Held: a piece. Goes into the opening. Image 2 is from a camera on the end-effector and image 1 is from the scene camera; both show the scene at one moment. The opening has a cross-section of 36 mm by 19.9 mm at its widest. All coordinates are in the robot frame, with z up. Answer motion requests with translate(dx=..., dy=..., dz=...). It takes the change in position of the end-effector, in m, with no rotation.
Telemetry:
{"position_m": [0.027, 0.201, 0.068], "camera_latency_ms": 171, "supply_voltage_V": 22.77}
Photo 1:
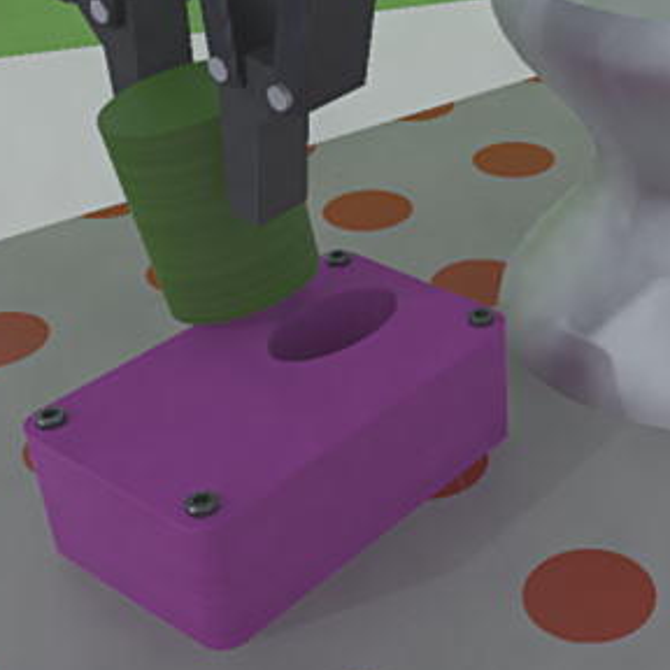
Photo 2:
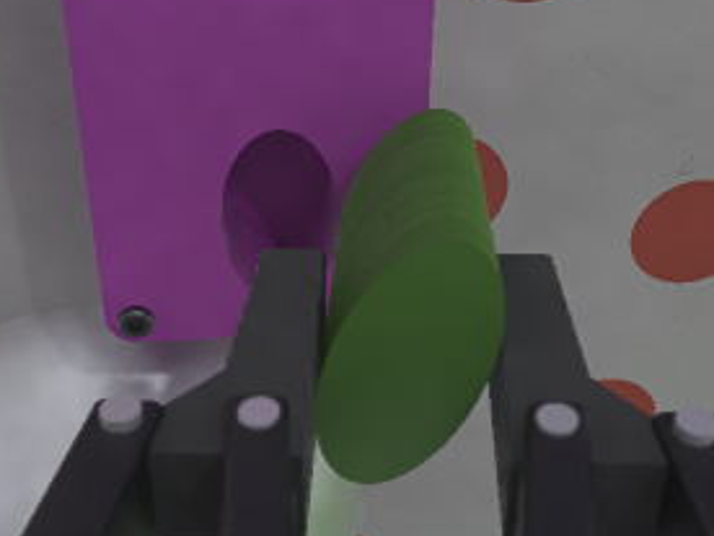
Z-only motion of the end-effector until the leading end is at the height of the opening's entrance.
translate(dx=0.000, dy=0.000, dz=-0.006)
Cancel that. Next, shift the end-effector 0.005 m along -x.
translate(dx=-0.005, dy=0.000, dz=0.000)
